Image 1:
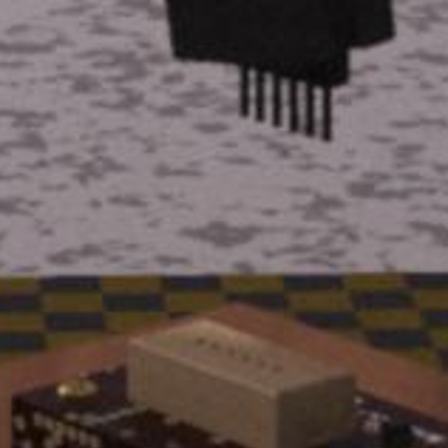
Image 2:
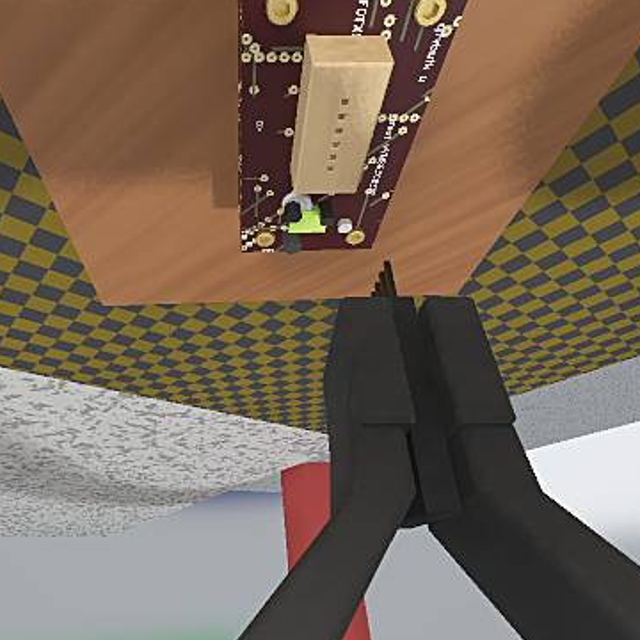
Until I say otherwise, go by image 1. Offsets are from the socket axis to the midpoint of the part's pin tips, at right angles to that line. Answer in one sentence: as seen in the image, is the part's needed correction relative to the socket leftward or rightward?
Its needed correction is leftward.
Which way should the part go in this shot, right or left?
It should go left.
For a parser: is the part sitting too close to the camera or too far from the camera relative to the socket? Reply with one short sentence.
It is too close to the camera.
